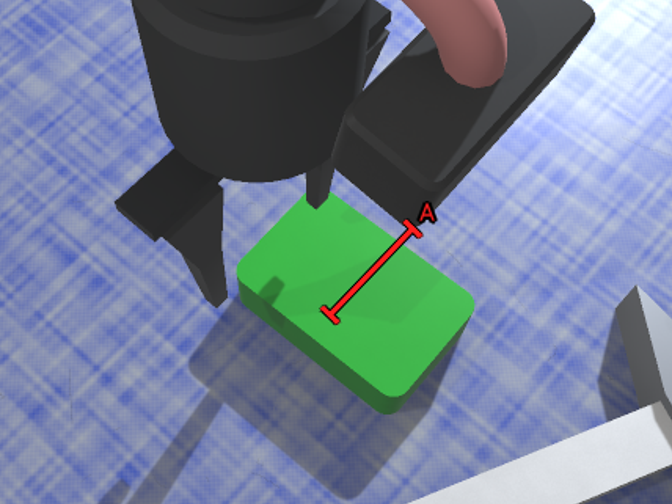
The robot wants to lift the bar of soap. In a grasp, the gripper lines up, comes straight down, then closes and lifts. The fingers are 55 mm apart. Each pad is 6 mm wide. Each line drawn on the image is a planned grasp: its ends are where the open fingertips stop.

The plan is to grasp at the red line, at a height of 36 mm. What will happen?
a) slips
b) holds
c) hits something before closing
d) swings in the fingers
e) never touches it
e
